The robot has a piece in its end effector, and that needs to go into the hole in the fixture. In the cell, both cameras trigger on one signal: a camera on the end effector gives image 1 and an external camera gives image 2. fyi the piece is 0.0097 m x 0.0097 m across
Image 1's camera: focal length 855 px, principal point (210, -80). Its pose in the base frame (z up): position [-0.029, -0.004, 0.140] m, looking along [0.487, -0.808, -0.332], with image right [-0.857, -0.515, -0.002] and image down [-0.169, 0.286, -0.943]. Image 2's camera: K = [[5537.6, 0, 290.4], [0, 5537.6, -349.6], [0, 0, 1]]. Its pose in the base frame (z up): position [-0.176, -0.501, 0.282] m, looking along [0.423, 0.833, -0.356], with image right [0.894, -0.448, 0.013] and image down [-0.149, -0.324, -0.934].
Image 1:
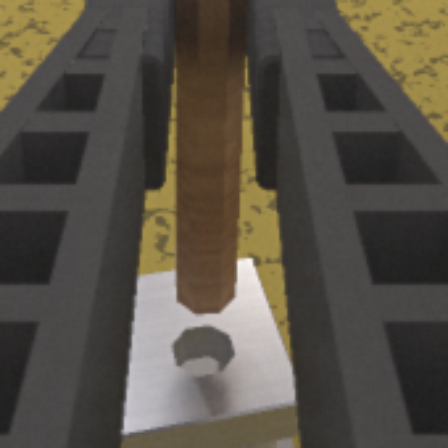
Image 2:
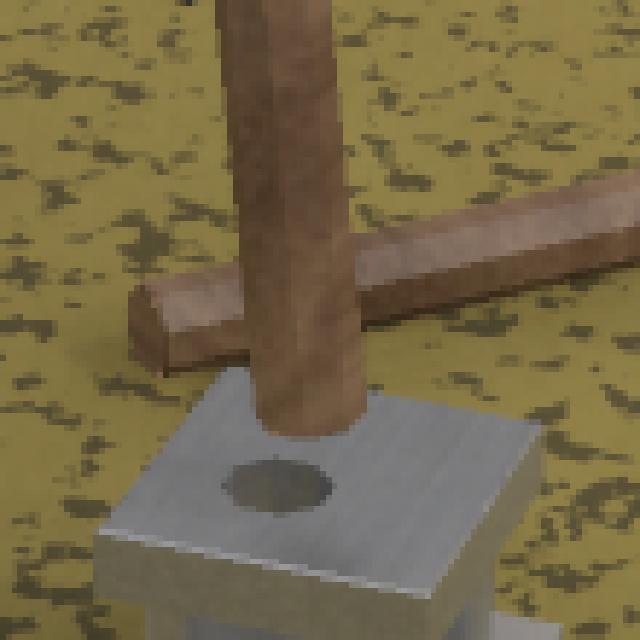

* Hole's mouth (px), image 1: (203, 349)
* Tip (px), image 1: (205, 290)
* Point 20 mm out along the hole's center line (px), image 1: (202, 250)
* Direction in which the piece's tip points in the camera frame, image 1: [-0.02, 0.90, 0.43]
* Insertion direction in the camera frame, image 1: [0.00, 0.94, 0.33]
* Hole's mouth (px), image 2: (278, 486)
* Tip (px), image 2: (311, 416)
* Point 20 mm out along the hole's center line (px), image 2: (280, 293)
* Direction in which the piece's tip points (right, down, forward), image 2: [0.09, 0.94, 0.32]
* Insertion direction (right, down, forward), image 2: [-0.01, 0.93, 0.36]
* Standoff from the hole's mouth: 9 mm
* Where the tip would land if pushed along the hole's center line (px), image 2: (310, 498)
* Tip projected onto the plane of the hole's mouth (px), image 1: (205, 331)

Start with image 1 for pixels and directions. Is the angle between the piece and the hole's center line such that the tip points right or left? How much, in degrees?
1 degree left

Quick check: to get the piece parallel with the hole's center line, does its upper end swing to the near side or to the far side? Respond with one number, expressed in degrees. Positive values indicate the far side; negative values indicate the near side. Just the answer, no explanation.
+6

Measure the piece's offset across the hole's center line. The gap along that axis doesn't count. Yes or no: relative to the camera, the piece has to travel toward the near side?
Yes

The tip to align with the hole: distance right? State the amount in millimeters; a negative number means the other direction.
0
